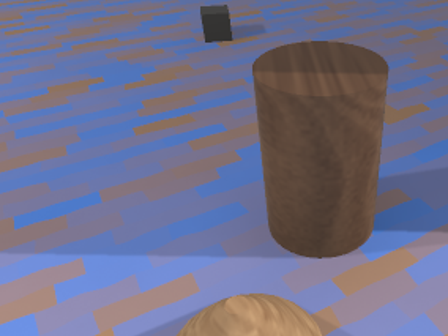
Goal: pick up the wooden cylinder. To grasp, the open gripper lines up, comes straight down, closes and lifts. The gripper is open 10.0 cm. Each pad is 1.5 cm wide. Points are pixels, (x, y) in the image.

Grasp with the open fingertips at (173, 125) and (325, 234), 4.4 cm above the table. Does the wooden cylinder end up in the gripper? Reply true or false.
false
